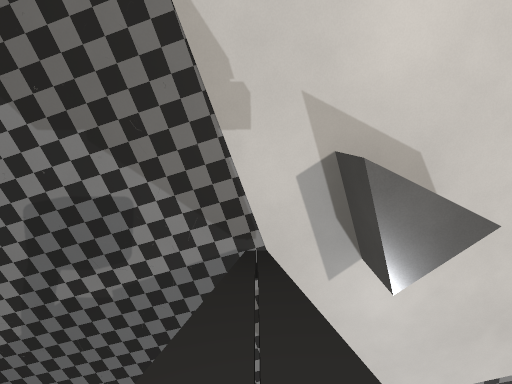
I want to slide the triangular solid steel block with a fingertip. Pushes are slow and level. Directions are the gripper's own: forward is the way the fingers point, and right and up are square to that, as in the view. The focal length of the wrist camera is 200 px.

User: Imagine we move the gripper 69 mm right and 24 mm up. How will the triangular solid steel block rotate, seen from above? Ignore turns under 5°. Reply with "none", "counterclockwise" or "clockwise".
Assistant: none
